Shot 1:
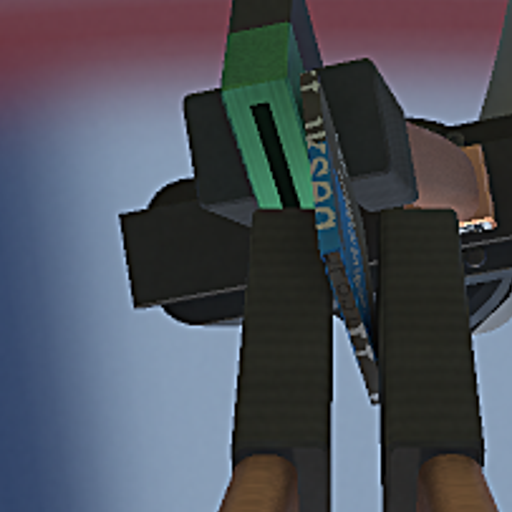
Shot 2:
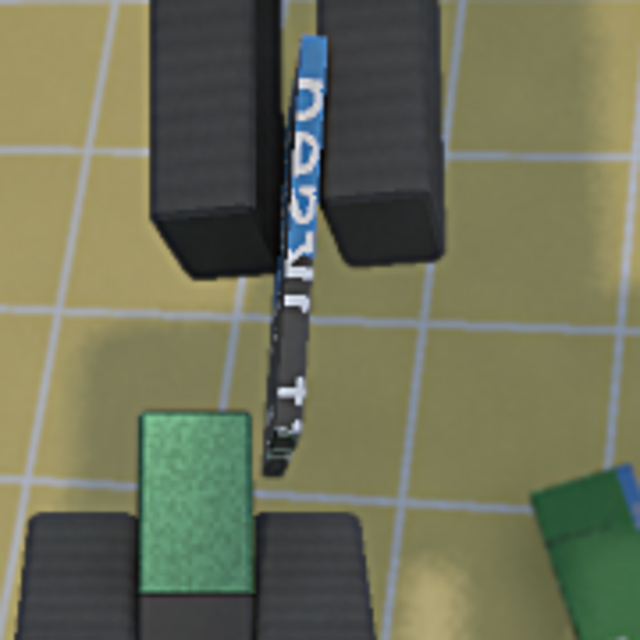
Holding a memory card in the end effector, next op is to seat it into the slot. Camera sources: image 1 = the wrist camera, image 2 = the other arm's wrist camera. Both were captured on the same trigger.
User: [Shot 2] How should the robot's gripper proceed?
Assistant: Tilt the memory card's back end 4 degrees to the left and 5 degrees further from the camera, pivoting on its leading end. Move the memory card 0.0072 m to the left and 0.0049 m nearer to the camera. Then slide it straight in.
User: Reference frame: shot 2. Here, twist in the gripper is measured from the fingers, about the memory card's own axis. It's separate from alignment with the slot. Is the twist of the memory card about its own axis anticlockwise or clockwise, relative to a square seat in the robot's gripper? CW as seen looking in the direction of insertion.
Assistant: anticlockwise
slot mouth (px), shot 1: [284, 184]
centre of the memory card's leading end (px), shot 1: [332, 149]
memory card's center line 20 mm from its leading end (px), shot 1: [346, 257]
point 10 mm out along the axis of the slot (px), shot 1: [281, 231]
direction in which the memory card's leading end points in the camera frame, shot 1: [-0.10, -0.67, 0.73]
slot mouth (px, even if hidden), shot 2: [193, 460]
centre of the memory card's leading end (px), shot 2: [280, 457]
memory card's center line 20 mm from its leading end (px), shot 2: [295, 225]
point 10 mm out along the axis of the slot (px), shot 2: [193, 343]
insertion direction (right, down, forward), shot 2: [0.00, 0.98, -0.18]
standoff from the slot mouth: 0.0015 m
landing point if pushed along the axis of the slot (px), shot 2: [280, 474]
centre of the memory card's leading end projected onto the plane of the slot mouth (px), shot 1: [332, 143]
